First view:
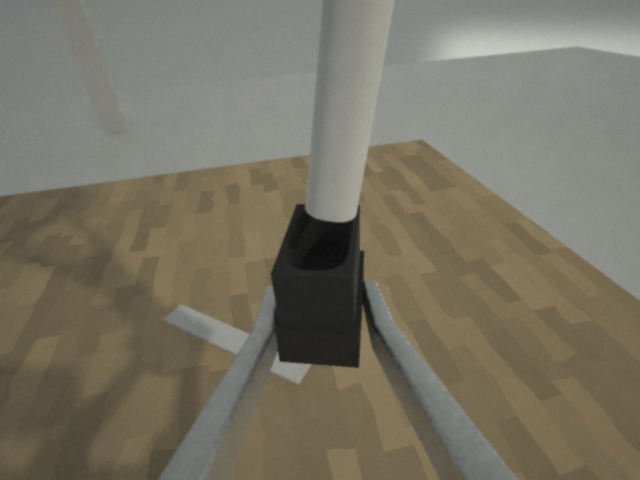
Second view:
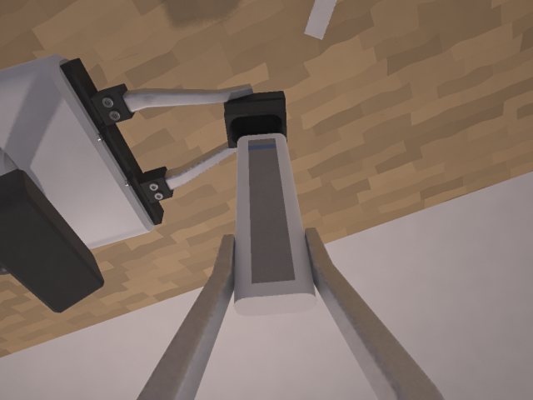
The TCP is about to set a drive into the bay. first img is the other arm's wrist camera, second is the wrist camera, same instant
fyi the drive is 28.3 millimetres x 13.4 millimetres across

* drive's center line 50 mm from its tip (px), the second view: [267, 205]
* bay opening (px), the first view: [320, 234]
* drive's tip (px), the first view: [334, 194]
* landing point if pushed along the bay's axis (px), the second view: [261, 136]

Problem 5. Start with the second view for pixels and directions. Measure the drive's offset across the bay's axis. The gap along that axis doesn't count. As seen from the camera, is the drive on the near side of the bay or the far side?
far
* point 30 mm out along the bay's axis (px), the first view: [313, 134]

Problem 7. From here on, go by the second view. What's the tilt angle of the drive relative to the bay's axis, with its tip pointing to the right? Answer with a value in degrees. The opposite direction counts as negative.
0
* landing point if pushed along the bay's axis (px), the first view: [335, 229]
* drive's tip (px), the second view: [262, 144]
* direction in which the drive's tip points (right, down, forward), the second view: [-0.06, -0.69, 0.73]

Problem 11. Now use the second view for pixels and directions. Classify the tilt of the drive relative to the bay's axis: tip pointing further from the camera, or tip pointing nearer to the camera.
nearer

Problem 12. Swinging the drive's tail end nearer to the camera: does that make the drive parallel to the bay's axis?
yes
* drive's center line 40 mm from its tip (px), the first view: [355, 31]
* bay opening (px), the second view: [256, 130]
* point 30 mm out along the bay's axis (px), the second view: [257, 151]
